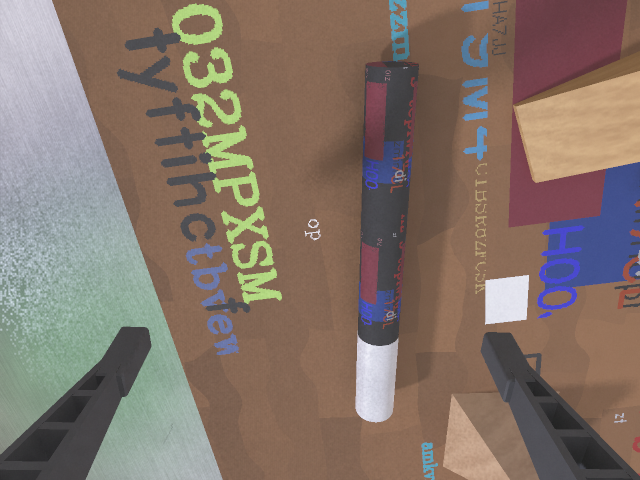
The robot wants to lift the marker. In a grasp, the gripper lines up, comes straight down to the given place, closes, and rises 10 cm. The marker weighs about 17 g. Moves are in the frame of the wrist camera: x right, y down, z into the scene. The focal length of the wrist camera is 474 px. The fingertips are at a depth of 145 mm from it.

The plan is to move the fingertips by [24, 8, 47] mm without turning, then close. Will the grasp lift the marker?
Yes.

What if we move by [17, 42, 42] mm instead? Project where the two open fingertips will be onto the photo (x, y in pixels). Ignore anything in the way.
[231, 421] and [487, 425]

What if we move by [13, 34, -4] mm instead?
[188, 456] and [529, 460]

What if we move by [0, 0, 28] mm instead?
[178, 321] and [455, 325]
